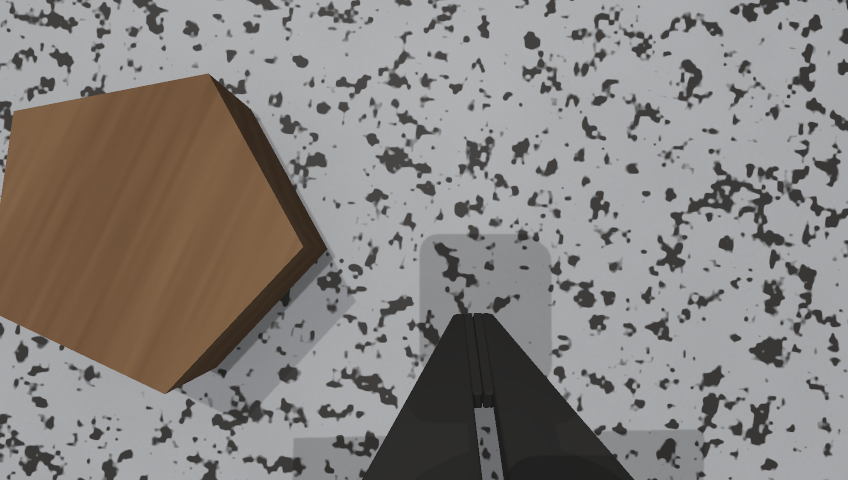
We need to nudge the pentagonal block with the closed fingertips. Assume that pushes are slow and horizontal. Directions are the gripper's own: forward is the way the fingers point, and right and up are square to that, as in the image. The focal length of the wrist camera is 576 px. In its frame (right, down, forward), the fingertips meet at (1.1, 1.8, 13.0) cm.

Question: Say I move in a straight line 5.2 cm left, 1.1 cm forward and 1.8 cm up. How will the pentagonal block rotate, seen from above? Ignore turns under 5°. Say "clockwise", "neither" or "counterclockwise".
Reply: counterclockwise
